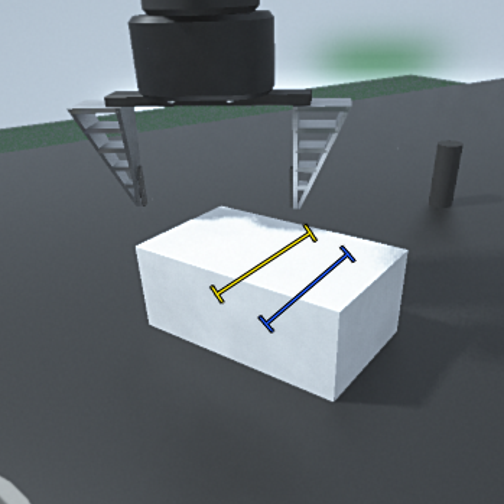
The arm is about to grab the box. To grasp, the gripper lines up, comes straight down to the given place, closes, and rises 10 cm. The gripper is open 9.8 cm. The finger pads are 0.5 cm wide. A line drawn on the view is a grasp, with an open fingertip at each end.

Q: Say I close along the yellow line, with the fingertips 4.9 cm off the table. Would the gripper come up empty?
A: No
